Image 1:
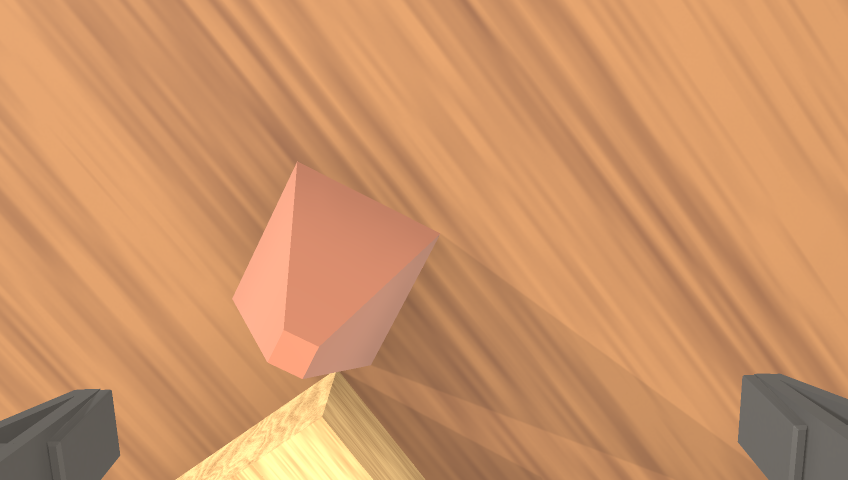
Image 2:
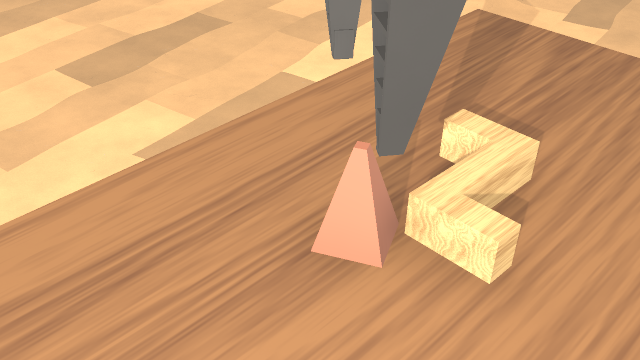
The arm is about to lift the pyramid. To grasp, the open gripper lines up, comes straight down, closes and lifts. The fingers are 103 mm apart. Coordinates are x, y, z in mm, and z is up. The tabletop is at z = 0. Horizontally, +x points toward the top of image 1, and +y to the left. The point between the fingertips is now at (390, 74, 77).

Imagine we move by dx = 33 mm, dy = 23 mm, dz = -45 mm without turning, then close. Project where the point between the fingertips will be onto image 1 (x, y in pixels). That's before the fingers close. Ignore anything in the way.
(318, 177)

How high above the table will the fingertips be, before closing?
32 mm

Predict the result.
The fingers miss it, and close on air.

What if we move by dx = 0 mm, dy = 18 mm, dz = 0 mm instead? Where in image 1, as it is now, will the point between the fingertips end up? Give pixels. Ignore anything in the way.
(316, 414)

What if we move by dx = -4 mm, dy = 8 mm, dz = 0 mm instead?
(379, 439)
